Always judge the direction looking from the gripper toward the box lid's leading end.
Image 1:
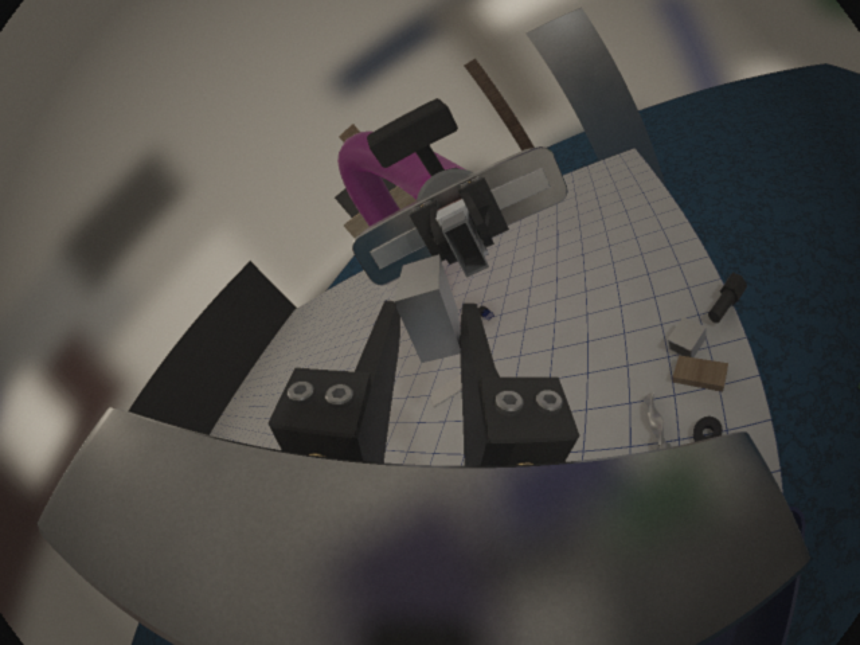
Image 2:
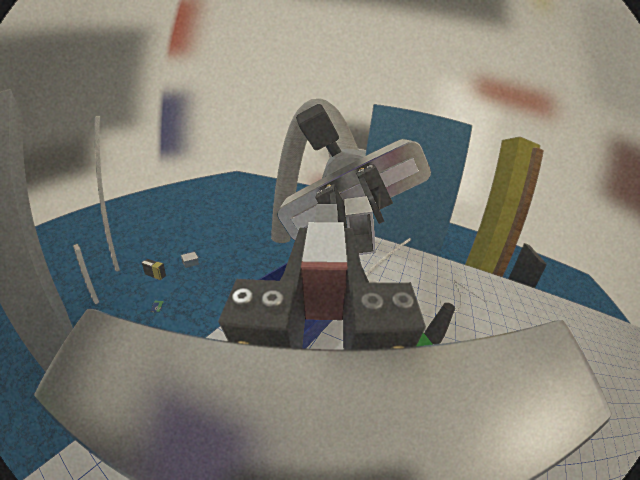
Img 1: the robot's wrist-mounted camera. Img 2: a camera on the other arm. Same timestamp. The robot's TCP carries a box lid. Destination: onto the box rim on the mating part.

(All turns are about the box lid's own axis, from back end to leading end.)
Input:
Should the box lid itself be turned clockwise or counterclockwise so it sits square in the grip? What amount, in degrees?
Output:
20° clockwise
